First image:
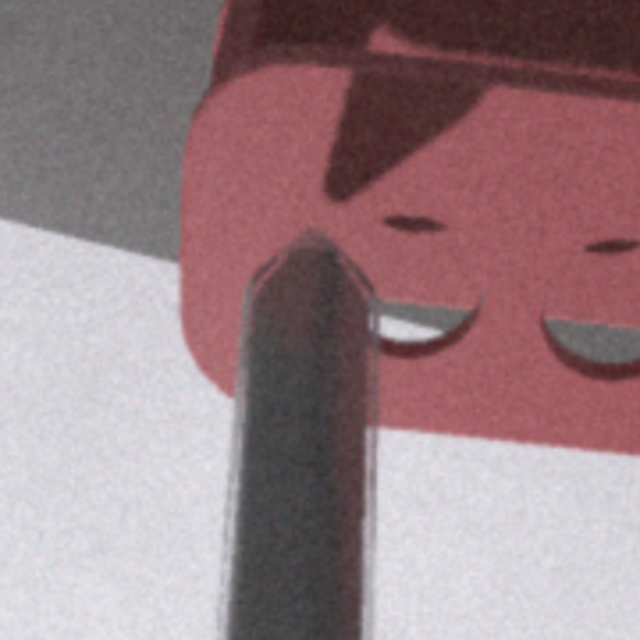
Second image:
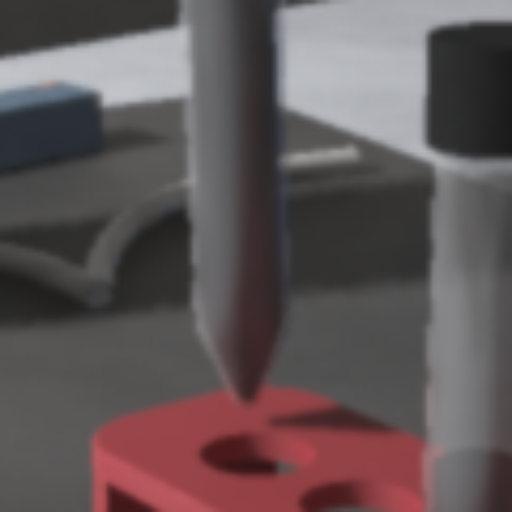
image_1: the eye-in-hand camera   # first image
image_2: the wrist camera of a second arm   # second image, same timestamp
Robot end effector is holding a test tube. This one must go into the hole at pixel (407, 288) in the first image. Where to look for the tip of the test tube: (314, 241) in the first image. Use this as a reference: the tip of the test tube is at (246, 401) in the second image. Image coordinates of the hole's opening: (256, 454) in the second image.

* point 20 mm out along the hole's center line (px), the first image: (397, 398)
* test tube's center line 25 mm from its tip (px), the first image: (306, 406)
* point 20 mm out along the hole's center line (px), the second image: (257, 304)
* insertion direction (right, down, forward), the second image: [0.02, 0.94, 0.34]
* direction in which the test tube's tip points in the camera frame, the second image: [0.06, 0.90, 0.43]
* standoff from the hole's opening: 0.0032 m
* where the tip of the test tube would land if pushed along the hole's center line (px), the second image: (246, 424)
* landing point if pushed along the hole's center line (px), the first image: (317, 225)

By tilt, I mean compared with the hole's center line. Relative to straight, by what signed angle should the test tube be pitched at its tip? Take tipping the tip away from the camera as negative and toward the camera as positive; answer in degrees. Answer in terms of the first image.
-5°

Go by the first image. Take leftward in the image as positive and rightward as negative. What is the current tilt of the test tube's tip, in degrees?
3°

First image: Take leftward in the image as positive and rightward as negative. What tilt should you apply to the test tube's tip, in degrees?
-3°

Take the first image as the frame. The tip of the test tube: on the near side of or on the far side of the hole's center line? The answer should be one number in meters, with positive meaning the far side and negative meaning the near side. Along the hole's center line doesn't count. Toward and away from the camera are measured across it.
-0.0050

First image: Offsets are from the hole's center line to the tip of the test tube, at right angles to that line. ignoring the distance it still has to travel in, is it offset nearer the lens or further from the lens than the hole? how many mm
nearer the lens, 5.0 mm

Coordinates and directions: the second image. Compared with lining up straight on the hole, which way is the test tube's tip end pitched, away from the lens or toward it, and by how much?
Away from the lens, 6°

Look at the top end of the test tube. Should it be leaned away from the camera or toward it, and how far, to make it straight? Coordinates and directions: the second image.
Away from the camera, 6 degrees

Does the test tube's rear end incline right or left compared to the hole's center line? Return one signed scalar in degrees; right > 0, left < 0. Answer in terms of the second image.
-2

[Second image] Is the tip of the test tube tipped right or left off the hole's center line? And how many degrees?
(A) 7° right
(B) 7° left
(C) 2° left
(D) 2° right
D
